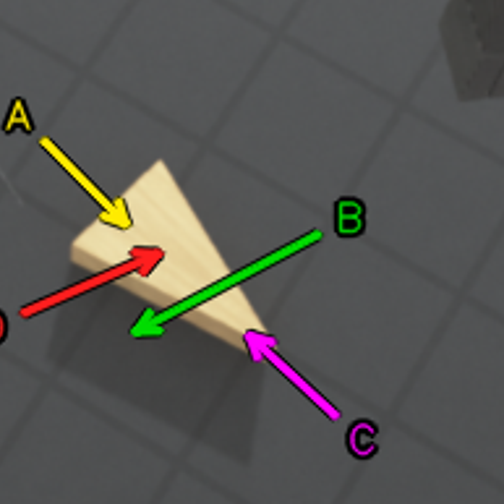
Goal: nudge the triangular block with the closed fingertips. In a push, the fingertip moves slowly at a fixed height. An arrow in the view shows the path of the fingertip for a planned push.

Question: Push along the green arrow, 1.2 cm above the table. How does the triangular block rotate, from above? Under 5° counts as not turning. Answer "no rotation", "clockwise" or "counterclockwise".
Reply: clockwise
